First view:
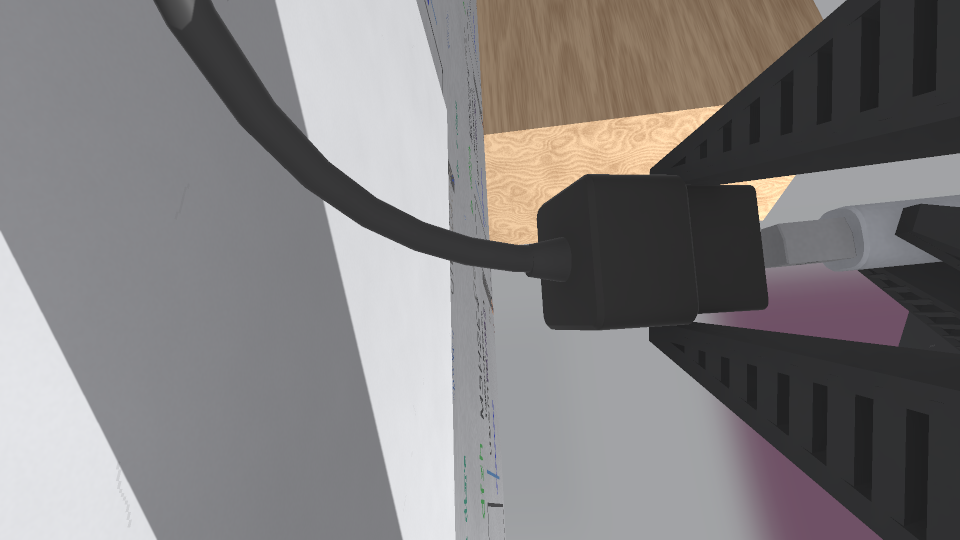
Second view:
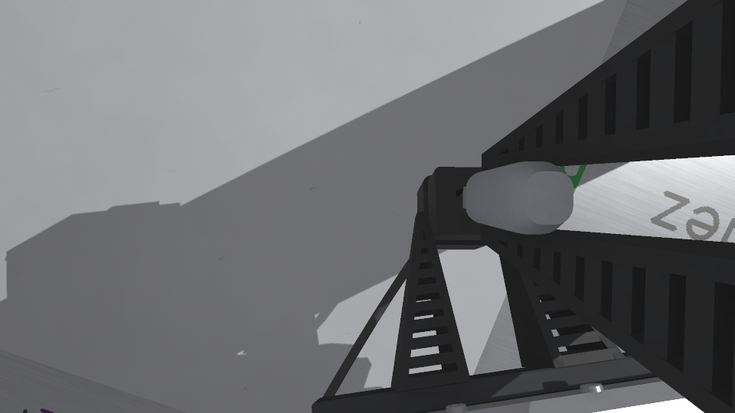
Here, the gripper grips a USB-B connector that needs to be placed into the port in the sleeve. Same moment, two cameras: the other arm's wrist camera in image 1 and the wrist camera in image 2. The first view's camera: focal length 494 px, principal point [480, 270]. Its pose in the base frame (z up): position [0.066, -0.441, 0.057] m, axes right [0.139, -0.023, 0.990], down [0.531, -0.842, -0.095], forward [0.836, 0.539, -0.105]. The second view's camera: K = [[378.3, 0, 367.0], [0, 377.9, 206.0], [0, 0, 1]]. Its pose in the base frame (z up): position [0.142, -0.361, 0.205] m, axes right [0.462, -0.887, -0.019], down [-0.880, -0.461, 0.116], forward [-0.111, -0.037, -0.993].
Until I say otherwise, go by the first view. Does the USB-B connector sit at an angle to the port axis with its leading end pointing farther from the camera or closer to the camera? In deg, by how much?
13 degrees farther
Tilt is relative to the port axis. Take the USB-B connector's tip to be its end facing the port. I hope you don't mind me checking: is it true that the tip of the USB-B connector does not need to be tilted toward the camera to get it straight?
No
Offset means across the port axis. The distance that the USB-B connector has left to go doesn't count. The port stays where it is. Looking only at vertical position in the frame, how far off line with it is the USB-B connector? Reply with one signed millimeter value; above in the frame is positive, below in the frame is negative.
+1.2 mm
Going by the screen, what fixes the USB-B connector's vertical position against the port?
Bring it lower
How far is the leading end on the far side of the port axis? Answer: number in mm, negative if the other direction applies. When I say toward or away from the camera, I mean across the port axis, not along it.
-1.5
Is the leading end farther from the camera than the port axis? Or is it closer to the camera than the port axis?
closer
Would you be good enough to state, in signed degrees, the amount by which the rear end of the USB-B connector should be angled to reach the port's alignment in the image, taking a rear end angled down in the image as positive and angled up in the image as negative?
+4°
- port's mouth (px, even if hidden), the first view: [717, 254]
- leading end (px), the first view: [771, 246]
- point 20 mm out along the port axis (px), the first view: [809, 251]
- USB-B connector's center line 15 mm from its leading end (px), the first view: [854, 238]
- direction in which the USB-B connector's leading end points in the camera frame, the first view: [-0.99, 0.10, 0.01]
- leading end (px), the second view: [476, 197]
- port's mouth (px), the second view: [469, 200]
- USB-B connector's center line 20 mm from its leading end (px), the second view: [498, 197]
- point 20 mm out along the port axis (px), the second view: [490, 181]
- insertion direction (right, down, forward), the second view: [-0.01, 0.21, 0.98]
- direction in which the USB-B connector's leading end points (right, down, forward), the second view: [0.03, -0.02, 1.00]
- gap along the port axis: 10.2 mm
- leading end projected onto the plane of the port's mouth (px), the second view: [466, 205]
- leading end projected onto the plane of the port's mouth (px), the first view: [722, 247]
